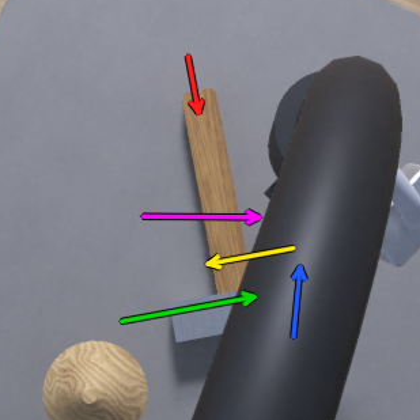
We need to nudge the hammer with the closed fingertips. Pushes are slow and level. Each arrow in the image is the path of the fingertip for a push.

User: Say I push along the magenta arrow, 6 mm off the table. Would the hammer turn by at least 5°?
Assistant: Yes
